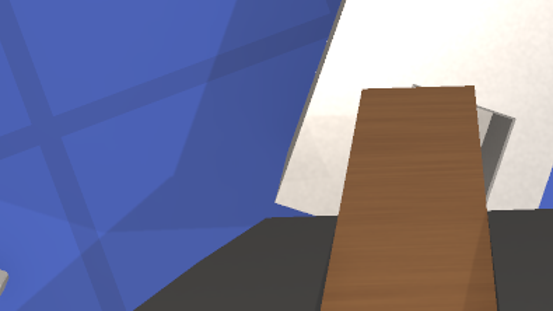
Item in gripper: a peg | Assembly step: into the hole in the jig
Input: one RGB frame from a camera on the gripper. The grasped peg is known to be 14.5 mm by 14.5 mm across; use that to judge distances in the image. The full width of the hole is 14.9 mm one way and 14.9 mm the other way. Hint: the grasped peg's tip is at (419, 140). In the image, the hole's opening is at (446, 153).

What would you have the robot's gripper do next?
Tilt the peg's tail end 4.6° right and 11.7° up in the image, pivoting on its tip. Turn it 21.4° clockwise, as seen from its tail end. Move the peg 4.5 mm right and 4.1 mm down in the image. Then push it straight in.
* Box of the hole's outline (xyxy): [378, 86, 513, 220]
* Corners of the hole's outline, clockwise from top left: (414, 86), (513, 120), (478, 220), (378, 187)
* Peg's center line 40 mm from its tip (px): (413, 310)
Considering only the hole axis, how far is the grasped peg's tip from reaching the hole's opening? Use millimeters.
Can't tell exactly when looking along the axis: probably 8 to 24 mm. A side view would settle it.
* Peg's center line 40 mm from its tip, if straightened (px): (448, 225)
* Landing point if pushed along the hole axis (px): (414, 124)
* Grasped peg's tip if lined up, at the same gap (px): (453, 171)
